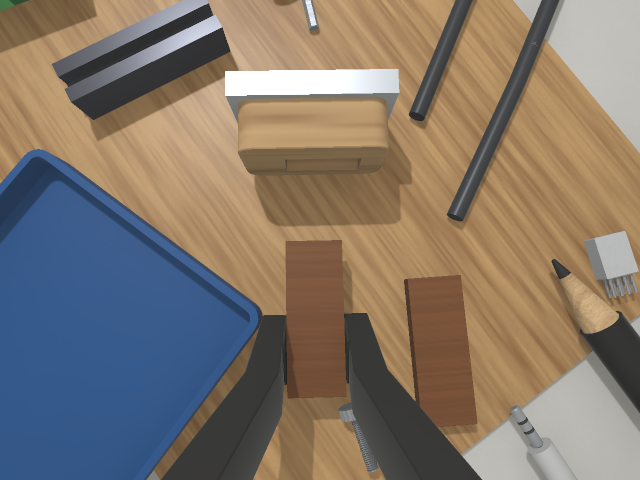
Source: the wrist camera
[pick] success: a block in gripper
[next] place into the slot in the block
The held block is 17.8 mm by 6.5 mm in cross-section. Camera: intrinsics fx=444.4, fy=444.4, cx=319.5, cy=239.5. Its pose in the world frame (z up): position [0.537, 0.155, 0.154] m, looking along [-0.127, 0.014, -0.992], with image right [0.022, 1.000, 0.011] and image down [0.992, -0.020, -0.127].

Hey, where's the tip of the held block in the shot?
(313, 241)

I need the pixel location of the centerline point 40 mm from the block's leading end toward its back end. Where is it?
(316, 369)

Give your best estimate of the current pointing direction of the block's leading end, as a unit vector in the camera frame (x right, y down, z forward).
[-0.02, -0.99, 0.13]

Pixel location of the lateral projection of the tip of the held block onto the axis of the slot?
(324, 240)

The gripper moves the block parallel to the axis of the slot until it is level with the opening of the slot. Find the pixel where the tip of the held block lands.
(312, 166)

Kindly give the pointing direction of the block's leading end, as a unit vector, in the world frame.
[-1.00, 0.00, 0.00]

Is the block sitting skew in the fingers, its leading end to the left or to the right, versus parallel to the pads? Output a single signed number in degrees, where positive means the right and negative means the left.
0.0

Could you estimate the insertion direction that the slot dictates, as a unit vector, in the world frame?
[-1.00, 0.00, 0.00]

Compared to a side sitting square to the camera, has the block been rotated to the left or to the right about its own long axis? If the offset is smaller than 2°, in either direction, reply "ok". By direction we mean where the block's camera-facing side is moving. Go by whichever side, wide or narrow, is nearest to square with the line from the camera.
ok

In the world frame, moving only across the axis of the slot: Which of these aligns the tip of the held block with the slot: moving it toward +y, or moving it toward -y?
+y

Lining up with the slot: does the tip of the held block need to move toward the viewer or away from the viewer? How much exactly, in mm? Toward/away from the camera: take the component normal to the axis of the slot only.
toward, 1.9 mm

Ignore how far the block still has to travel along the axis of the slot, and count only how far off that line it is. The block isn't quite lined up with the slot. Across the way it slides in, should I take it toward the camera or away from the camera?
toward
